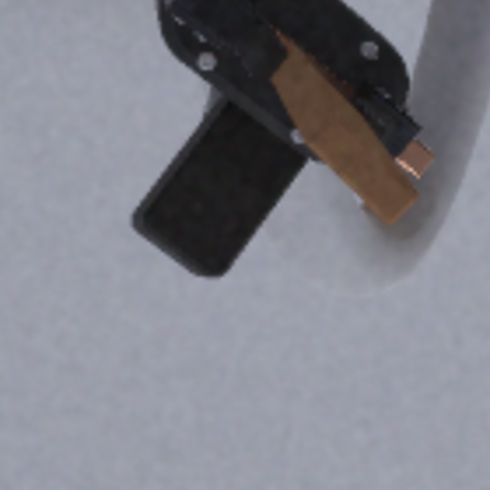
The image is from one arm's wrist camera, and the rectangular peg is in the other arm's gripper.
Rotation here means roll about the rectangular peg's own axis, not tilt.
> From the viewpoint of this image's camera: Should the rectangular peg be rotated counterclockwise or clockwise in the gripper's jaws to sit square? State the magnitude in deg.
7° counterclockwise
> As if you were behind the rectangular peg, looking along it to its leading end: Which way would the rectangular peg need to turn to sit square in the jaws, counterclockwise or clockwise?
Clockwise
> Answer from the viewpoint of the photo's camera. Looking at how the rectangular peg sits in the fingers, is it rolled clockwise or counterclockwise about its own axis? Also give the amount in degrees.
7° clockwise
